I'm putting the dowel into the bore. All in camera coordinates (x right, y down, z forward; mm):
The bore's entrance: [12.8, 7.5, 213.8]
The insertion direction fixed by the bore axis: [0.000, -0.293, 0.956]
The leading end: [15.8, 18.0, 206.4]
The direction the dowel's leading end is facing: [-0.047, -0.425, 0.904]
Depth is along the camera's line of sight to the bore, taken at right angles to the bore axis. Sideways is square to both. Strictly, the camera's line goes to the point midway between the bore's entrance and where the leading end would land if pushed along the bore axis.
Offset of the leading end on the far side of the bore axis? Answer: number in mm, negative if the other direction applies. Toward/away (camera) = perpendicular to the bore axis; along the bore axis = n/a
8
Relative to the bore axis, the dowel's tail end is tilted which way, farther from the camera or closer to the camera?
Farther
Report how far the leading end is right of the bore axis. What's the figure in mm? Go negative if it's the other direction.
1
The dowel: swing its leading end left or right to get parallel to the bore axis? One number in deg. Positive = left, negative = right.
-1.1
